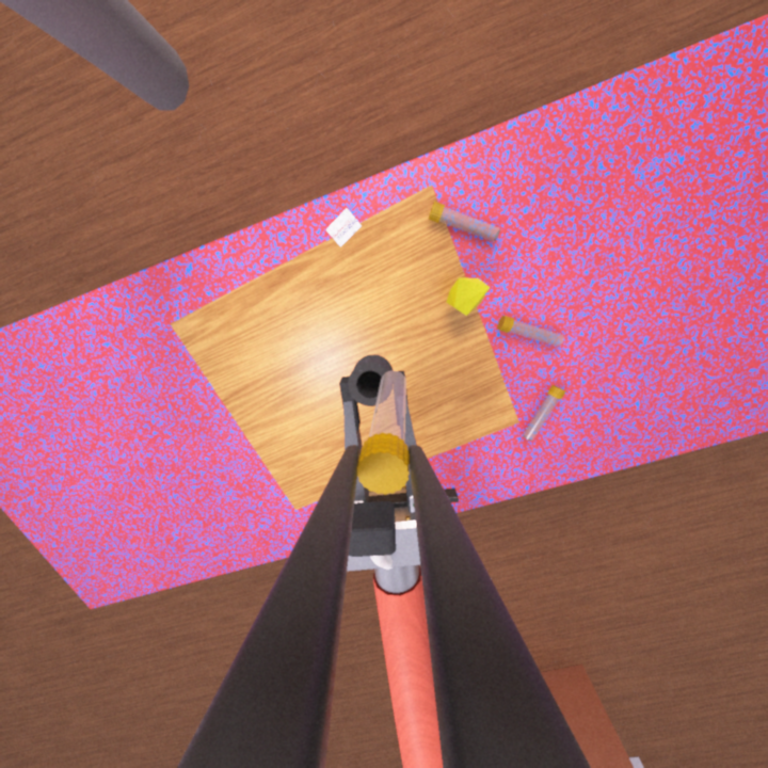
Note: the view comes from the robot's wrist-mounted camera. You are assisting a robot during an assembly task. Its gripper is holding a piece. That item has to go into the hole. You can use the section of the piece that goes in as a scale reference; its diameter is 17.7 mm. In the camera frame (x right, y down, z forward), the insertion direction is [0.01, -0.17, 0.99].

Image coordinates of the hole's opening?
(370, 384)
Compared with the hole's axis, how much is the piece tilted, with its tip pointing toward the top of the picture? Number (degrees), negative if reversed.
14.5
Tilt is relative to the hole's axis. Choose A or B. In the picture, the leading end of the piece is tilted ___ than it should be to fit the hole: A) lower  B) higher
B
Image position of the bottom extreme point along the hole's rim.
(370, 398)
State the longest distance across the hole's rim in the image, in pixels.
28 px
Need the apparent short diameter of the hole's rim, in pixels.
27 px
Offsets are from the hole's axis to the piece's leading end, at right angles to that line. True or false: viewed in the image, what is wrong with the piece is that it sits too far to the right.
True
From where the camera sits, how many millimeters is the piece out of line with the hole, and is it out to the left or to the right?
16.6 mm, to the right
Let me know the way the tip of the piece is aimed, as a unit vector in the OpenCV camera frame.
[0.08, -0.41, 0.91]
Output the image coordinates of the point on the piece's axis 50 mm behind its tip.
(389, 419)
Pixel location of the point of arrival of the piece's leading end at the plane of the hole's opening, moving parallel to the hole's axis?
(393, 380)
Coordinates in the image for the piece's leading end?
(393, 381)
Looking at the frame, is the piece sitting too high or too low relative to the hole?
Too high
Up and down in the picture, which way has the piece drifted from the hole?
Up
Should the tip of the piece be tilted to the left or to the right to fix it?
The tip should be tilted to the left.
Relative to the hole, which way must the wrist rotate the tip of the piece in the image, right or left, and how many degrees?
Left, 3.8 degrees
